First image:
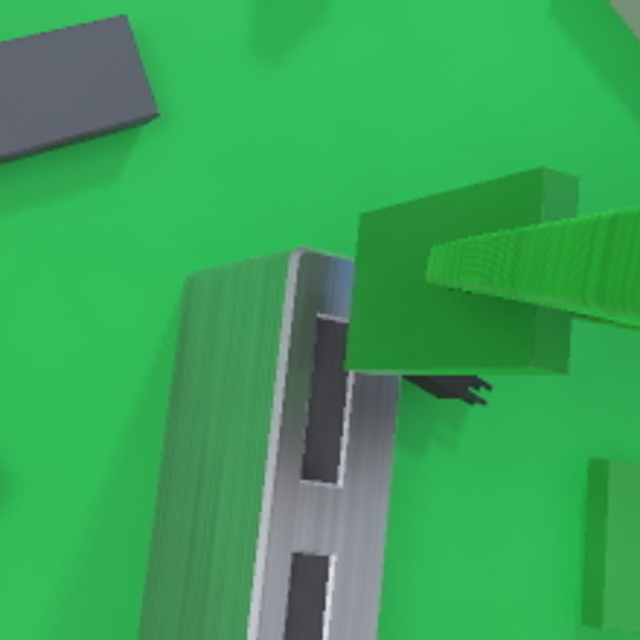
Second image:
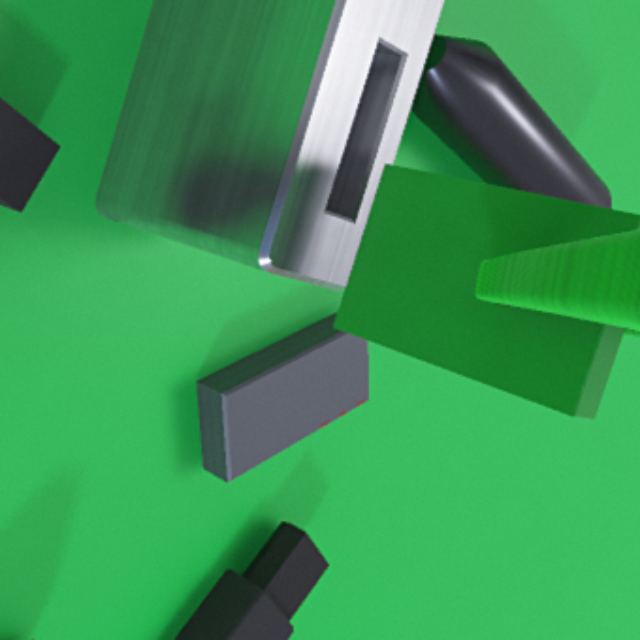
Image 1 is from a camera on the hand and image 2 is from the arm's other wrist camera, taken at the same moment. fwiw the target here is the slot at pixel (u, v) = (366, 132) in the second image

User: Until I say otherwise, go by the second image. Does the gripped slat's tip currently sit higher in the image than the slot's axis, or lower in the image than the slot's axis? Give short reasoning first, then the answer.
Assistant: Tip at (369, 249), slot at (366, 132)
Gap along the axis ≈ 6.6 mm
Pushed straight in, it lands at (332, 239)
Its miss has a component of 111.5 px toward the bottom of the picture
Scale that way ≈ 7.02 px/mm
Offset = 111.5 / 7.02 = 15.9 mm
=> Lower
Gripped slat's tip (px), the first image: (366, 294)
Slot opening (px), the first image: (329, 400)
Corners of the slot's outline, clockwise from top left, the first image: (319, 316), (355, 324), (339, 484), (302, 479)
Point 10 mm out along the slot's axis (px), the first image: (369, 401)
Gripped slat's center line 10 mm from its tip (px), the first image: (411, 288)
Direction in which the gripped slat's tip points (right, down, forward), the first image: [-0.38, 0.11, 0.92]
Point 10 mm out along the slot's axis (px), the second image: (425, 142)
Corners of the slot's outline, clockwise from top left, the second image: (379, 41), (405, 56), (354, 219), (327, 210)
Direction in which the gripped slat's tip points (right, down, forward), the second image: [-0.63, -0.25, 0.74]
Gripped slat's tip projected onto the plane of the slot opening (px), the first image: (341, 297)
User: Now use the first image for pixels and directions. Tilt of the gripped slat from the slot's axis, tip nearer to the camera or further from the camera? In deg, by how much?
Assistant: Nearer, 1°
